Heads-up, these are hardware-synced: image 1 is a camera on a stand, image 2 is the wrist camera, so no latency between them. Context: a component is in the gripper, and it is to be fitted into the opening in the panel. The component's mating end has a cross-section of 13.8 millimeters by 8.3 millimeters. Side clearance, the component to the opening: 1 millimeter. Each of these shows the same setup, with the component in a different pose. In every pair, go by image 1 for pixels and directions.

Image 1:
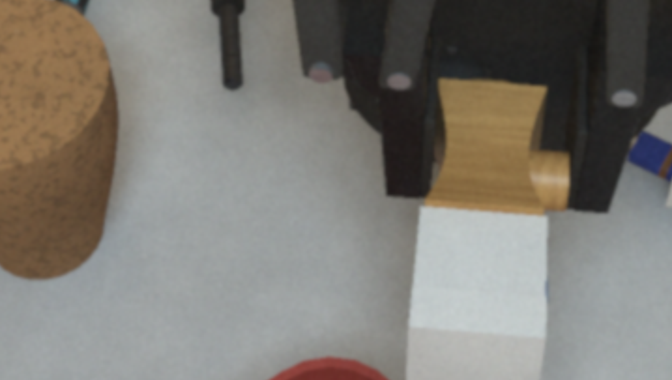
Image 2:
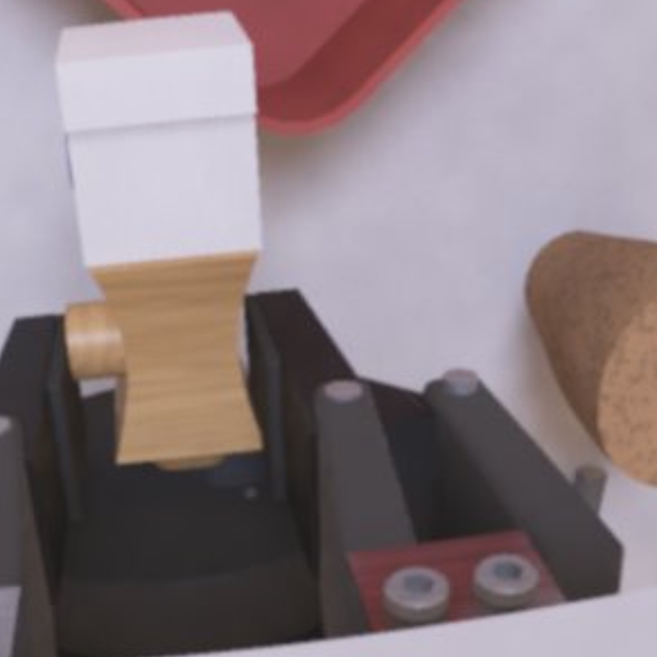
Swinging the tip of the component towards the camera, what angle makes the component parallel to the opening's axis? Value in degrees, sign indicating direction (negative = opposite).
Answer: 8
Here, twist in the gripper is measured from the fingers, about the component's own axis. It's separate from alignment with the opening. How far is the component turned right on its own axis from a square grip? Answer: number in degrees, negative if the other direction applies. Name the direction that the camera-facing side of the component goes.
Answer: 0
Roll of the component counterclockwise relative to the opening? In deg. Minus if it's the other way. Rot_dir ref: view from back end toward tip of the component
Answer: 0
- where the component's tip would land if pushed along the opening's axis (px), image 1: [490, 88]
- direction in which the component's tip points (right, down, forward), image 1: [0.08, -0.69, 0.72]

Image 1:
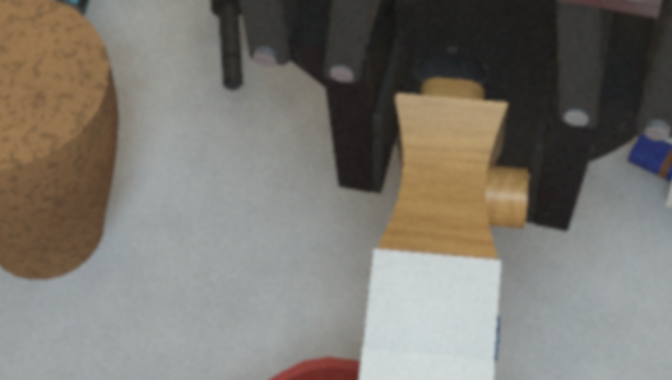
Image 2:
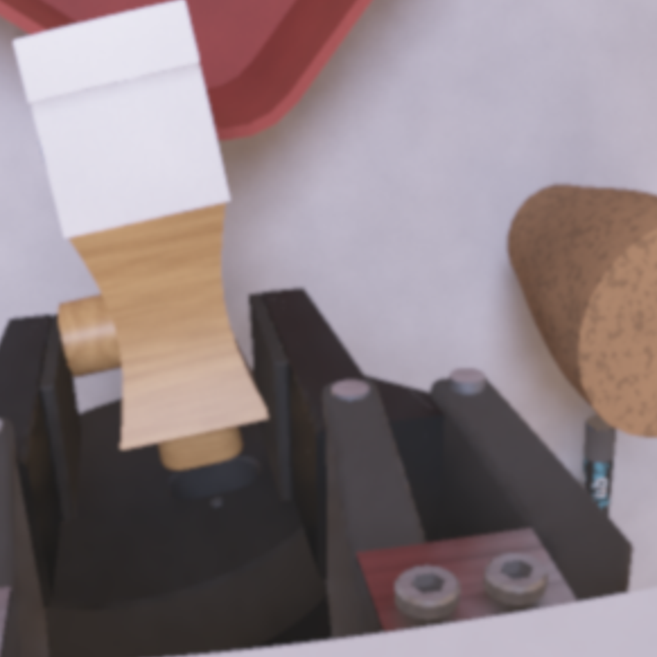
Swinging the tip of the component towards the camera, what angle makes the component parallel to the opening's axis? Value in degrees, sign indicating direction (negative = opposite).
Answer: -9
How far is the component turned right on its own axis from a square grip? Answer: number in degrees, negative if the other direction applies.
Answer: 1
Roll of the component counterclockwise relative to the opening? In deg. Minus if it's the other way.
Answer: 0
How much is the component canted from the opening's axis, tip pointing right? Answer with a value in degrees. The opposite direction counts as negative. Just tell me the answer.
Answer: 1
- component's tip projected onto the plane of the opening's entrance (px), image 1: [454, 64]
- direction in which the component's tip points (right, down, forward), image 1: [0.09, -0.87, 0.48]

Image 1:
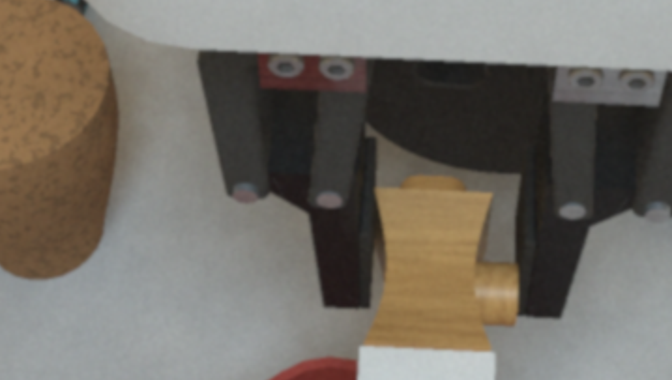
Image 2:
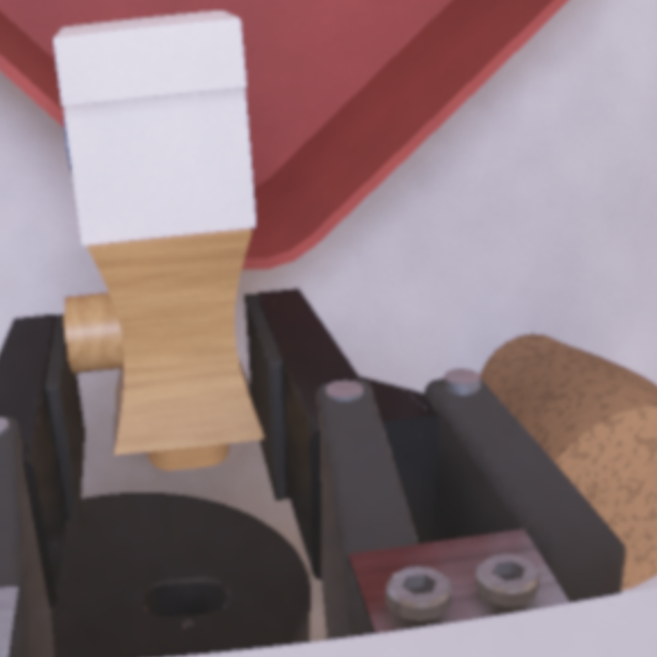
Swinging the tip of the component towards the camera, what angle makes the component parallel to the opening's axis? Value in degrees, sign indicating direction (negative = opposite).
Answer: 0
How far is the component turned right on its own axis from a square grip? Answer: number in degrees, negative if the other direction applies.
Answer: 0
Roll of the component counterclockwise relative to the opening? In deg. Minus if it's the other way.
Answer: 0
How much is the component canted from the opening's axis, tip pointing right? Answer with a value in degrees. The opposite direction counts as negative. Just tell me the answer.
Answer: -2
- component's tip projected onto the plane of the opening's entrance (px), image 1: [442, 69]
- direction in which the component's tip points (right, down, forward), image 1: [0.04, -0.78, 0.62]

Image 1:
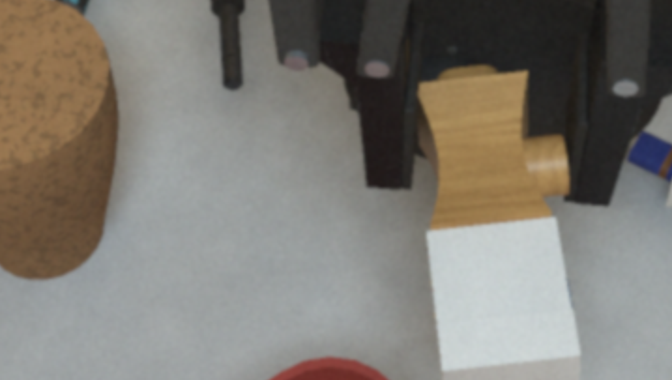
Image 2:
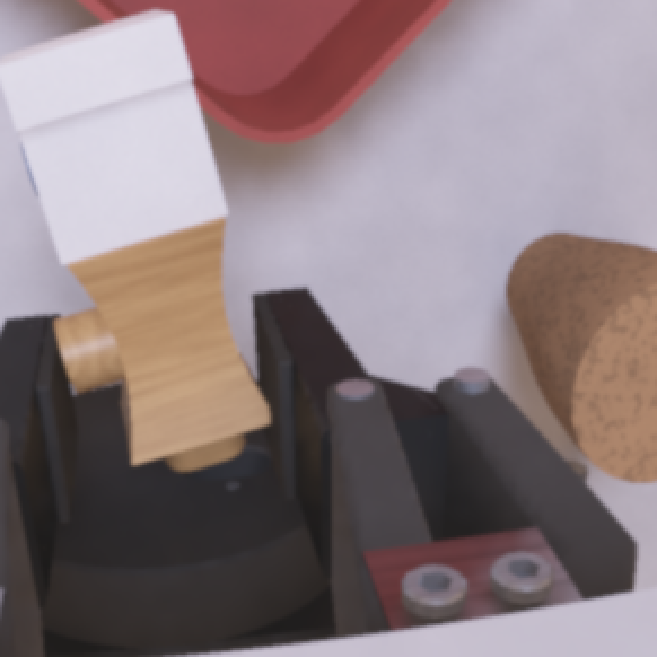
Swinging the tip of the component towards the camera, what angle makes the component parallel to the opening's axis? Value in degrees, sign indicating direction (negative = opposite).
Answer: 0
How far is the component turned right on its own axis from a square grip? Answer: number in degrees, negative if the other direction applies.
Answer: -4
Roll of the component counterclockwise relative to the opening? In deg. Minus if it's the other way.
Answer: 4
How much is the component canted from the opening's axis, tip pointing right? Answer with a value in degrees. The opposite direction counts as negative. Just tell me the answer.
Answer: -10
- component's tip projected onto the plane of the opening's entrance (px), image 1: [469, 57]
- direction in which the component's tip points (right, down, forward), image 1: [-0.09, -0.79, 0.61]
